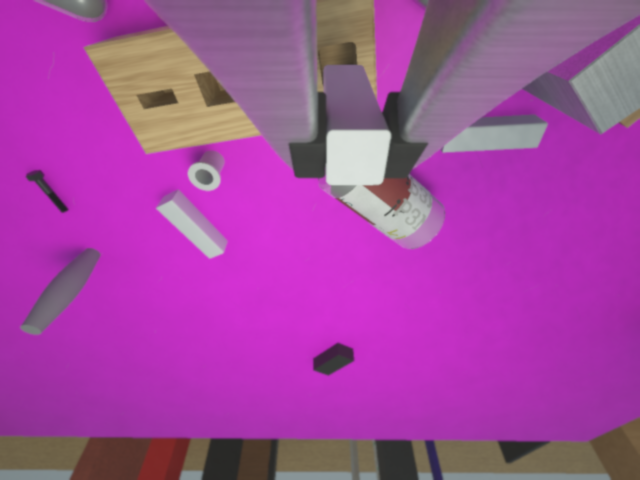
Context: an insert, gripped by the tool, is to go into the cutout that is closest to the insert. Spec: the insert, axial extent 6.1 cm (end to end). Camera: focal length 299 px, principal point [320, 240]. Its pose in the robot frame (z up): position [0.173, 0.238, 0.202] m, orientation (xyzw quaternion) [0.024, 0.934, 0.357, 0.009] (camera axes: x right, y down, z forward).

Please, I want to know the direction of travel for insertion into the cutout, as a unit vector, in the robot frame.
[0.00, 0.00, -1.00]

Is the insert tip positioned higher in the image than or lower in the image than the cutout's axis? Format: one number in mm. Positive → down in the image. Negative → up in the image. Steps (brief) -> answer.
Tip at [343, 87], cutout at [338, 66]
Gap along the axis ≈ 33.4 mm
Pushed straight in, it lands at [339, 68]
Its miss has a component of 1.9 px down in the image
Scale that way ≈ 2.24 px/mm
Offset = 1.9 / 2.24 = 0.8 mm
Answer: 0.8

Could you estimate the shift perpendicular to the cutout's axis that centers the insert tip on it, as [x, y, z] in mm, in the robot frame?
[0.3, -0.9, 0.0]

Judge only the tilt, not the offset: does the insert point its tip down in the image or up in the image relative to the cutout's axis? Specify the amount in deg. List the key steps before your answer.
Tip at [343, 87]
50 mm back along its center line: [353, 141]
If it were straight, that would be at [352, 135]
The difference has a component of 6.1 px down in the image
At about 3.25 px/mm, that's 6.1 / 3.25 = 1.9 mm
Its back end leans asin(1.9 / 50) = 2° that way, so its tip points up in the image
Answer: 2 degrees up

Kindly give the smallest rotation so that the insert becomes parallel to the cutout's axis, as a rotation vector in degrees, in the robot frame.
[2, 0, 0]

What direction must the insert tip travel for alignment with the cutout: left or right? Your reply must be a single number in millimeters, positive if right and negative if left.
-0.4

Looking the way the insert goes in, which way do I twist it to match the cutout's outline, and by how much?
Counterclockwise, 9°

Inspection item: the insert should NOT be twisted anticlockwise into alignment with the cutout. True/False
False

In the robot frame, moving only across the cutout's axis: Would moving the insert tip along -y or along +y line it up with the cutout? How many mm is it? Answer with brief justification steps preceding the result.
Move right ≈ -0.4 mm, along [-1.00, 0.05, 0.00]
Move down in the image ≈ -0.9 mm, along [0.05, 1.00, 0.00]
y: -0.4 × 0.05 + -0.9 × 1.0 = -0.9 mm
Answer: 0.9 mm -y
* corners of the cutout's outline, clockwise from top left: [317, 48], [355, 40], [358, 83], [323, 89]
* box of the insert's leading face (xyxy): [323, 65, 364, 107]
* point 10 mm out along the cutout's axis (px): [339, 71]
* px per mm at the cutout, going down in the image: 2.3
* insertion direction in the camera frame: [0.00, -0.67, 0.74]
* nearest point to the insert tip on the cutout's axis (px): [342, 84]
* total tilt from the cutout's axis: 2 degrees
